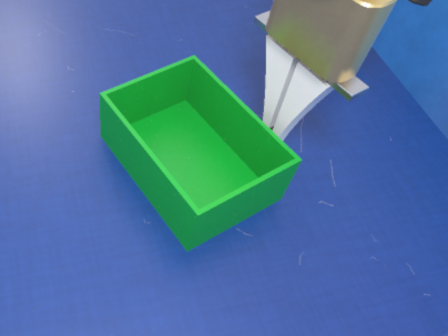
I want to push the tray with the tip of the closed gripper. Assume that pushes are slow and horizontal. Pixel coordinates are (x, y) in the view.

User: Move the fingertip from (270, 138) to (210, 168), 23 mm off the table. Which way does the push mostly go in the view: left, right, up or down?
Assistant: left

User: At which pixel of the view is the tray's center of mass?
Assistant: (189, 151)

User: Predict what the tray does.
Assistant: It slides, and turns clockwise by about 15° (seen from above).
